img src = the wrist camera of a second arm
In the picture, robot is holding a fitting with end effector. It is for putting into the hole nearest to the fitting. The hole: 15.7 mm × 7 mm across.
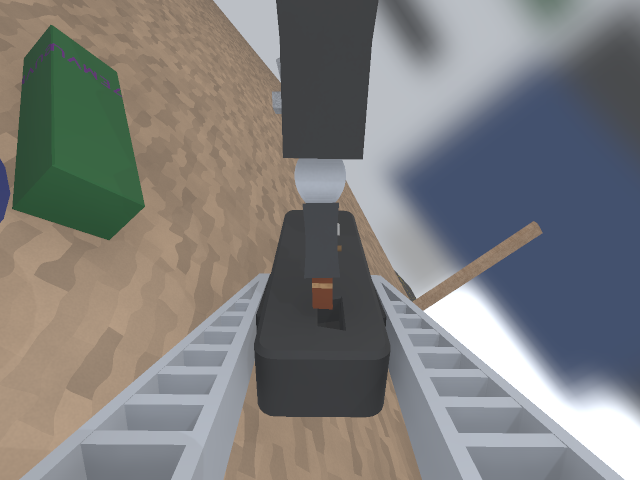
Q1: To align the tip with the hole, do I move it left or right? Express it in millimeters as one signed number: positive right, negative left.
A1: +2.2
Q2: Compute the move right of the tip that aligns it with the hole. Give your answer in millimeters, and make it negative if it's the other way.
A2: +2.2
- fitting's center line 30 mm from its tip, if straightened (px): (325,200)
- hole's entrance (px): (329,311)
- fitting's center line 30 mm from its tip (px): (320,195)
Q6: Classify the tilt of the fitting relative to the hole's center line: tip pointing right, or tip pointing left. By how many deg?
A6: right, 3°
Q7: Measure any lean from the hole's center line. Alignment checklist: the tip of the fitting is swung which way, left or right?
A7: right
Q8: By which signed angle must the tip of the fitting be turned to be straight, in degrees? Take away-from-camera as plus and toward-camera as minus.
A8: +18°
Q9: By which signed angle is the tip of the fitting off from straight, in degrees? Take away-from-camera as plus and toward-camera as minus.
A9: -18°
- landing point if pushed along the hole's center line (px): (322,311)
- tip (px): (322,302)
